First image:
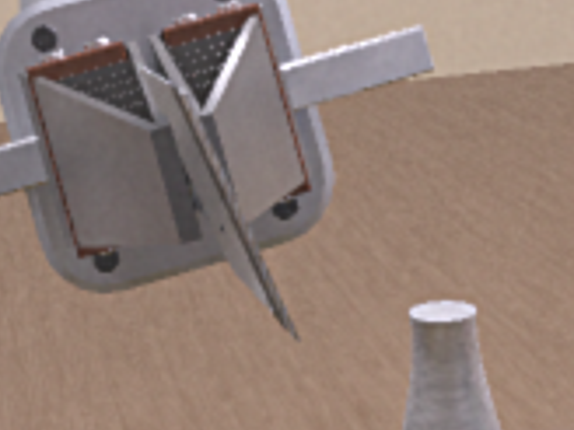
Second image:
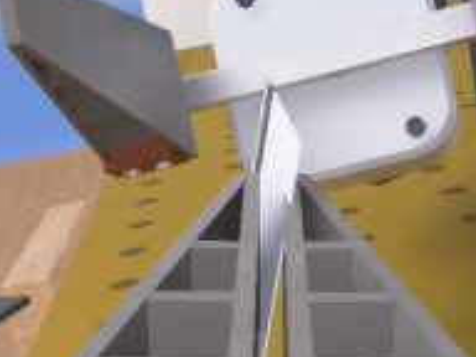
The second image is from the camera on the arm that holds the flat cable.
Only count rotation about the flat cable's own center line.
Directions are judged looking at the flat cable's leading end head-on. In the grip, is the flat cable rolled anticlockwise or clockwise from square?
Anticlockwise
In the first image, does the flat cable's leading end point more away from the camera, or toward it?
Toward
